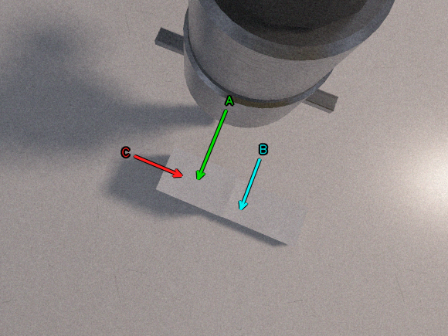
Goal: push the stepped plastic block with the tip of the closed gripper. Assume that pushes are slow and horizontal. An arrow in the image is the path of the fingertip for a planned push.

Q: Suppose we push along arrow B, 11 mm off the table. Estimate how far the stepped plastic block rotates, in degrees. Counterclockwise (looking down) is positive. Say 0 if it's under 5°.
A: -30

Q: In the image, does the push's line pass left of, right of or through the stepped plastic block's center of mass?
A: Right of it

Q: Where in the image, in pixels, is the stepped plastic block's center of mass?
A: (215, 191)

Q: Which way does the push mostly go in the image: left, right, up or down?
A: down

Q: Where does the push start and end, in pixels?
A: From (259, 159) to (241, 208)
